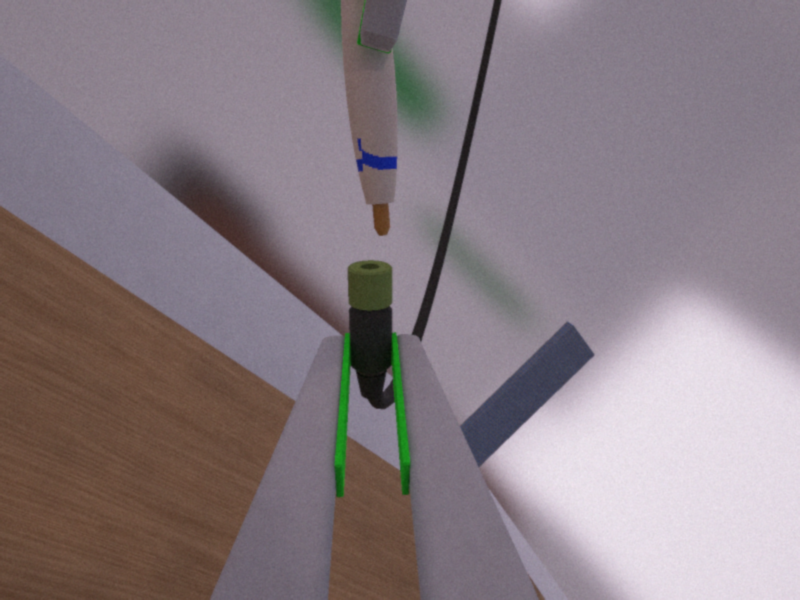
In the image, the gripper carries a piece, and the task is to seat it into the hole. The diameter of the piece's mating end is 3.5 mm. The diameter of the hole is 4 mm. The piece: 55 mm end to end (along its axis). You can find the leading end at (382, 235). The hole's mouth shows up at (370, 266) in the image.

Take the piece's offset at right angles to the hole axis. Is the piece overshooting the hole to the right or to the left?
right
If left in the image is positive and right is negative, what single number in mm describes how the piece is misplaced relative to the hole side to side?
-2.8 mm
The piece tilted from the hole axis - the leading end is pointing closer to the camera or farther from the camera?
closer
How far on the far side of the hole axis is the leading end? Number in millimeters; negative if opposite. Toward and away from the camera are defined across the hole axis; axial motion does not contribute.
8.3
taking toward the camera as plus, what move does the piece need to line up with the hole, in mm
+8.3 mm
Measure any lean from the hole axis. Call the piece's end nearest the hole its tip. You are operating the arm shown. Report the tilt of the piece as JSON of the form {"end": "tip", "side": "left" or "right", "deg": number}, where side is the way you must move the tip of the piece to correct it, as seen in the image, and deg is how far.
{"end": "tip", "side": "left", "deg": 4}
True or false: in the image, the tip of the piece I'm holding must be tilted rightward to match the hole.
False
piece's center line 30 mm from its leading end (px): (370, 86)
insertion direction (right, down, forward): [-0.01, 0.93, 0.36]
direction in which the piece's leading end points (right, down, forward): [0.07, 0.97, 0.24]
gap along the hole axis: 4.4 mm
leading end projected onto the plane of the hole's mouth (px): (382, 254)
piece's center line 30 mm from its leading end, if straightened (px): (382, 83)
